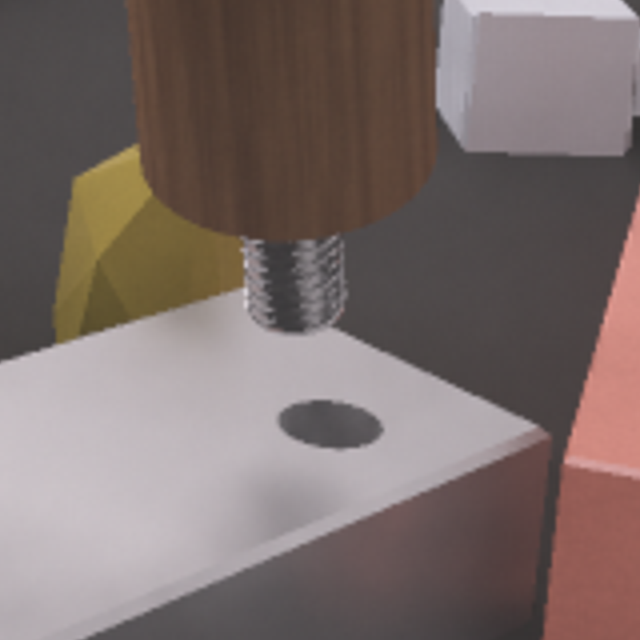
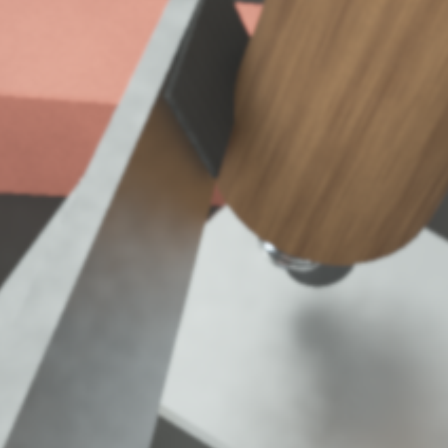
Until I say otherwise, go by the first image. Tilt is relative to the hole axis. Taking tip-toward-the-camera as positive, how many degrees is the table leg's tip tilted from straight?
-17.5 degrees
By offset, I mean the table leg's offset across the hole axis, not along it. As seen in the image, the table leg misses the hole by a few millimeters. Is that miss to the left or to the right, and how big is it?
To the left, 4.3 mm
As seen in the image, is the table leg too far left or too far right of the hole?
Too far left
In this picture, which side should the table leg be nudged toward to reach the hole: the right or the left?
It should be nudged toward the right.
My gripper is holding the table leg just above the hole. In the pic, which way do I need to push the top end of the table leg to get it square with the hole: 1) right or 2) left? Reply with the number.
1
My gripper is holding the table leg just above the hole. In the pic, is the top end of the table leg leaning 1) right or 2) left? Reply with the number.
2
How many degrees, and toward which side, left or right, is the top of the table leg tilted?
5.7 degrees, left
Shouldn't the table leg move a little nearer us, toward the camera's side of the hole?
Yes
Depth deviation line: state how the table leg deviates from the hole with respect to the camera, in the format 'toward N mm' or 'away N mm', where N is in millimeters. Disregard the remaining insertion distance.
away 3.1 mm
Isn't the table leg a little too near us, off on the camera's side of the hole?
No
